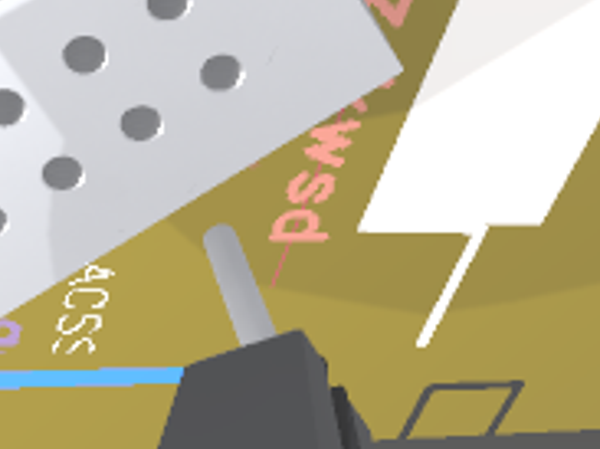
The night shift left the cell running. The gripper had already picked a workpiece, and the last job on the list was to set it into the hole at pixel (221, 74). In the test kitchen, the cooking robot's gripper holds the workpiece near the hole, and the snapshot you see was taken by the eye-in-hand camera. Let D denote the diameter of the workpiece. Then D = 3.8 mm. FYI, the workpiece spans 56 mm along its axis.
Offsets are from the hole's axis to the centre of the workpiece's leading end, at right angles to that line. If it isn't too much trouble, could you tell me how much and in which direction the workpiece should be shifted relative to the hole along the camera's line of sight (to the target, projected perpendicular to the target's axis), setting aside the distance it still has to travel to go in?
16.7 mm toward the camera

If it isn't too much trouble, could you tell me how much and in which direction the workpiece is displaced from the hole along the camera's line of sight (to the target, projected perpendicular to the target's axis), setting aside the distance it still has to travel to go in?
16.7 mm away from the camera

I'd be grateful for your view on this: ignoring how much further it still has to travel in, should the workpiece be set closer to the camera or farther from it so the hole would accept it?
closer

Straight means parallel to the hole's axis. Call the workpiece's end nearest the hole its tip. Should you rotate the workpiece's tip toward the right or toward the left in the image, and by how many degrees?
Toward the right, 4°

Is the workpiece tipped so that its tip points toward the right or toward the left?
Its tip points toward the left.

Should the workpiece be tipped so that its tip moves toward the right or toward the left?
Its tip should move toward the right.

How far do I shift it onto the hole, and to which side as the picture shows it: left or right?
5.1 mm to the right

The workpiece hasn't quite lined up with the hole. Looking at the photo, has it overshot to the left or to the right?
It has overshot to the left.

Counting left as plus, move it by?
-5.1 mm
